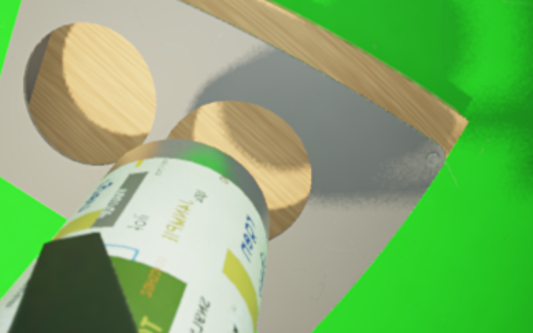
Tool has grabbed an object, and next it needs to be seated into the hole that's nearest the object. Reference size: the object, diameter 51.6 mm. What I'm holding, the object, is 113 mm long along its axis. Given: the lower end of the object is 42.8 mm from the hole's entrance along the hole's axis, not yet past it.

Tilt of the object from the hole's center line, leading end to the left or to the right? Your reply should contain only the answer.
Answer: left

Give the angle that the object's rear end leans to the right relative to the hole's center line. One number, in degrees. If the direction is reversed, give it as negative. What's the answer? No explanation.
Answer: 4

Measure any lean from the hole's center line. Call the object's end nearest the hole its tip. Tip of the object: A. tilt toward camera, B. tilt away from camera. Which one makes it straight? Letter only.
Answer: B

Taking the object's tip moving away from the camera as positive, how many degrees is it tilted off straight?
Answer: -2°
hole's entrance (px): [233, 178]
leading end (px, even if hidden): [182, 218]
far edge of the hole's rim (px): [202, 237]
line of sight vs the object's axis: 33 degrees
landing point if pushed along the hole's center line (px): [212, 165]
